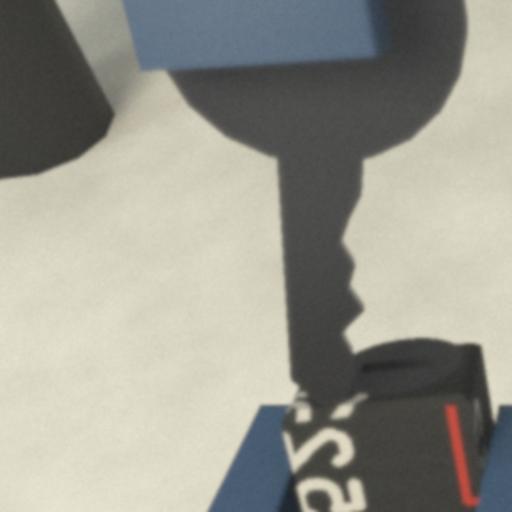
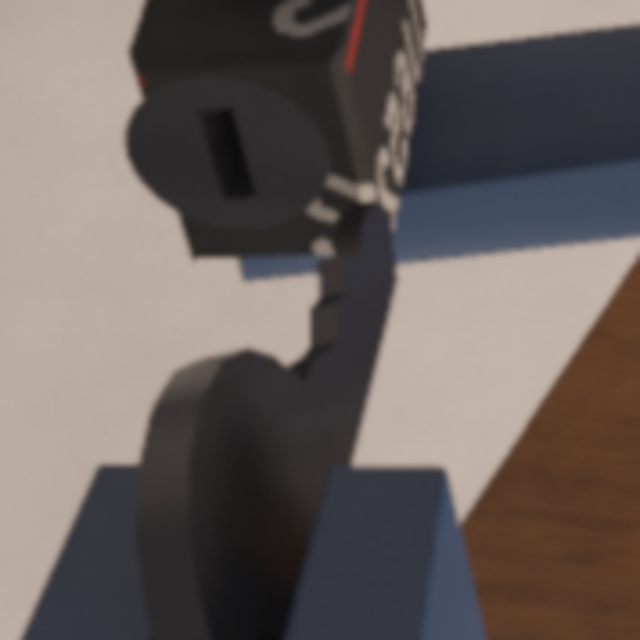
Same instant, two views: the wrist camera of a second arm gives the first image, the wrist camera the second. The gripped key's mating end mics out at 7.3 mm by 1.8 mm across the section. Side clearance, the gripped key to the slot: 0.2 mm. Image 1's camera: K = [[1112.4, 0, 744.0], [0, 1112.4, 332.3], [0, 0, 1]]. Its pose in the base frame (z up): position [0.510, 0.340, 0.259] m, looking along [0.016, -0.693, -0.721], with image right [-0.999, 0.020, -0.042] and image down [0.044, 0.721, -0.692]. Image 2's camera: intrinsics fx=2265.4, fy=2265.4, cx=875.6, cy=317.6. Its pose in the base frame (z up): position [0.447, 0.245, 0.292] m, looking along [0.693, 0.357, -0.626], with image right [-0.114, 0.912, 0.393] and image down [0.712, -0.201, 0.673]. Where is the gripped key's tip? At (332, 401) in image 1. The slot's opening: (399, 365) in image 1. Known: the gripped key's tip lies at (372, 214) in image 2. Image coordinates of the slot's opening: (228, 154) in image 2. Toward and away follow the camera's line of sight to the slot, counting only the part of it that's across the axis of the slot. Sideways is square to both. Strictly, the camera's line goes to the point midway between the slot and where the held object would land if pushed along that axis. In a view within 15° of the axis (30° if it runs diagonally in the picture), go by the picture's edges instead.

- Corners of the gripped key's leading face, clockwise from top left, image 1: (320, 397), (344, 395), (344, 404), (320, 406)
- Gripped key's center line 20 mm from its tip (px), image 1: (323, 202)
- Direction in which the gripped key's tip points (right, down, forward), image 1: [-0.11, 0.91, 0.40]
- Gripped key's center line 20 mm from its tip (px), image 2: (322, 395)
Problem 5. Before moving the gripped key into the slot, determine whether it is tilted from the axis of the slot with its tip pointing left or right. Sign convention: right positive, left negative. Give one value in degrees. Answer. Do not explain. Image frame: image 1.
-8.7
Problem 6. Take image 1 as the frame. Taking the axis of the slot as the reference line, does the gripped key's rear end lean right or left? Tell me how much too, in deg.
8.7 degrees right
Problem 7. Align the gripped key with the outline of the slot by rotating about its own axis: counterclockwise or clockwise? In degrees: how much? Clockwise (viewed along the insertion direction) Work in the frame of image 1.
13.1 degrees clockwise
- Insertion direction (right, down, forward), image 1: [0.05, 0.91, 0.42]
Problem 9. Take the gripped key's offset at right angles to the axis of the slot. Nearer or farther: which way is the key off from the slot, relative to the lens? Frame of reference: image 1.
Nearer
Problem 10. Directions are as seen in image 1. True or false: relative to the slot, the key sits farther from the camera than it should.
False
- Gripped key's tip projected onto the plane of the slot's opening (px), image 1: (334, 409)
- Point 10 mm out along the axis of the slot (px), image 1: (381, 276)
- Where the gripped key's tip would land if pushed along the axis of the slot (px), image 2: (373, 204)
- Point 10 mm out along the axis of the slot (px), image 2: (201, 257)
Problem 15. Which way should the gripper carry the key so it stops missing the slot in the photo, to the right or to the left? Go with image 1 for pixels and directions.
It should carry it to the right.
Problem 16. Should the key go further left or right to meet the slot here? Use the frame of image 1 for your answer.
right
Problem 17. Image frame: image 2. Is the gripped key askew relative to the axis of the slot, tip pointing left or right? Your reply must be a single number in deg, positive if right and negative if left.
3.3
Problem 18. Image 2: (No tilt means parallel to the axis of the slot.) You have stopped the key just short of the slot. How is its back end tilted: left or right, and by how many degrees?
Left, 3.3°
